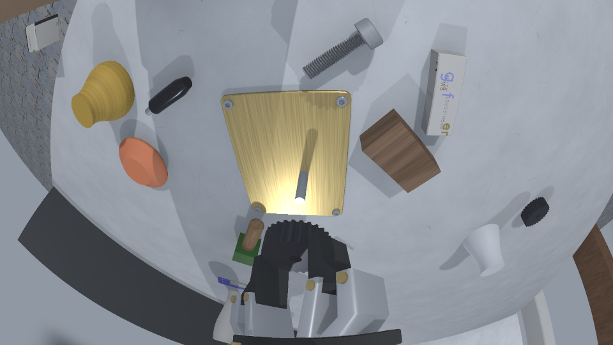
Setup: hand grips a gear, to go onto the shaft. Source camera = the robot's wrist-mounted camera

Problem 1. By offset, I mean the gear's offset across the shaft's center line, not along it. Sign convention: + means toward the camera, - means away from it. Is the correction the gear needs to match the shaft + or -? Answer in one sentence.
The correction is +.

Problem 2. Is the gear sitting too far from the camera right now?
Yes

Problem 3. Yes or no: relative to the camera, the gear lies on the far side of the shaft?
Yes

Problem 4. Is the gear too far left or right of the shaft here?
right

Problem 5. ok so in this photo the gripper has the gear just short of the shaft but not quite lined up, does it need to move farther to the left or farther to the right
farther to the left

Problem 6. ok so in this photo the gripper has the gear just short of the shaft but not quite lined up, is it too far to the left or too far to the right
too far to the right
